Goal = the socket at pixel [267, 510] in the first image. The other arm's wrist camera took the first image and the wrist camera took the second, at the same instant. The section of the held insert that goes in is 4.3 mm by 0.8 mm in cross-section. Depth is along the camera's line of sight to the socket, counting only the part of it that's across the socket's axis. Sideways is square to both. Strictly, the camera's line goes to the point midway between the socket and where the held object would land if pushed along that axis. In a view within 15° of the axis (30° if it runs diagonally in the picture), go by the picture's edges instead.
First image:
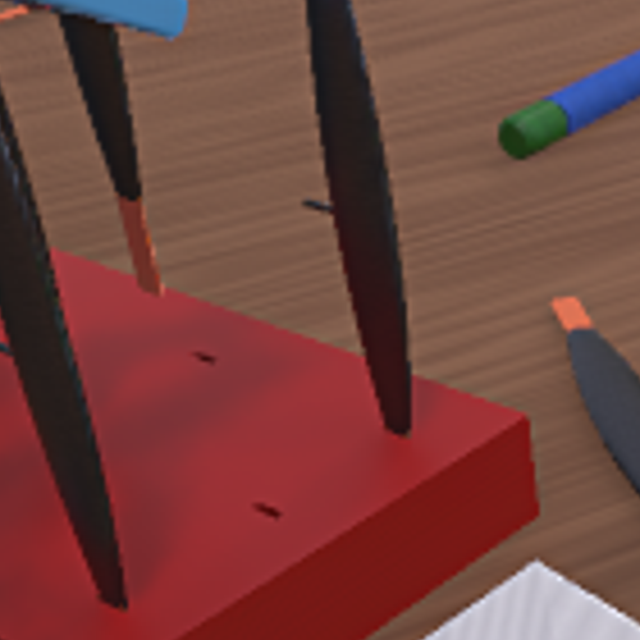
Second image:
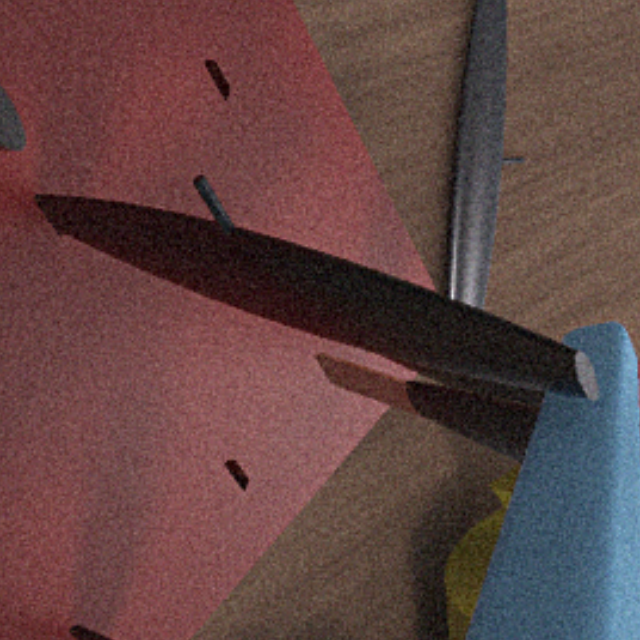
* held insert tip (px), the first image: (152, 292)
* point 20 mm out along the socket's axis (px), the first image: (233, 355)
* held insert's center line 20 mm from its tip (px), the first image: (112, 126)
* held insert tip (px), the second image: (323, 365)
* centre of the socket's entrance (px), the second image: (237, 473)
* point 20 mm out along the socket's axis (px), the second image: (368, 530)
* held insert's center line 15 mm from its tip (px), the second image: (443, 407)
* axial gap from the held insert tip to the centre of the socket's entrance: 20.8 mm
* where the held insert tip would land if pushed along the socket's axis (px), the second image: (182, 316)
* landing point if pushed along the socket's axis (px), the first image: (190, 446)

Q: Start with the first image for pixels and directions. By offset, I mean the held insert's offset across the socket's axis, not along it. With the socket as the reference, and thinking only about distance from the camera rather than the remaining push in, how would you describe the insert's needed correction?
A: Closer to the camera

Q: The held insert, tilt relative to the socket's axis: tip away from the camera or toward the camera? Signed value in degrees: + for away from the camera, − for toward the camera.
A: 0

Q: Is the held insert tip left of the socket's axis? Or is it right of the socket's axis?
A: left

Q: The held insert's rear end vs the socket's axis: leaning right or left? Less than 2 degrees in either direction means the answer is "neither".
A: neither

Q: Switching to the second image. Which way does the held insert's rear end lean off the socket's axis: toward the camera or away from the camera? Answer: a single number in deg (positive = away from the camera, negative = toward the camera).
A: 0

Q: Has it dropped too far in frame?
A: No
